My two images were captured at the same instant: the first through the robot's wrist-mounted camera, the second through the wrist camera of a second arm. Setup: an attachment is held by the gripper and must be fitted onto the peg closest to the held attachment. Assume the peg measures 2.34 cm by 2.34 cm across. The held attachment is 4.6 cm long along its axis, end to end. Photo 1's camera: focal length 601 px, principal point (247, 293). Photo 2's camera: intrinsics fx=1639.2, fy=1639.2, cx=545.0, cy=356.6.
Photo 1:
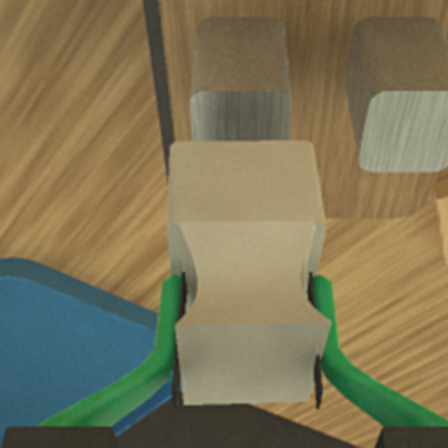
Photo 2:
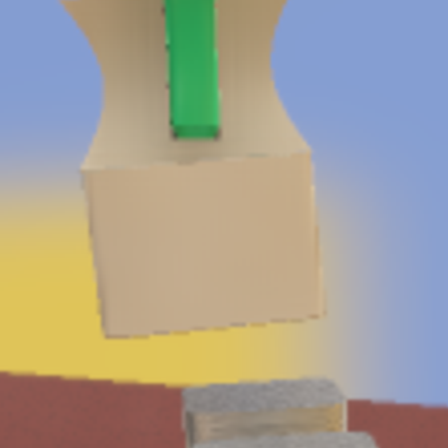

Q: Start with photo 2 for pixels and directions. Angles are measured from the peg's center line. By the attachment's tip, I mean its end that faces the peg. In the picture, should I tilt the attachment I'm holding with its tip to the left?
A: Yes
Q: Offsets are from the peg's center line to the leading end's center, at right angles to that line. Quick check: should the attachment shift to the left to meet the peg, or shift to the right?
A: It should shift to the right.
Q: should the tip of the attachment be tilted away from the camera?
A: no
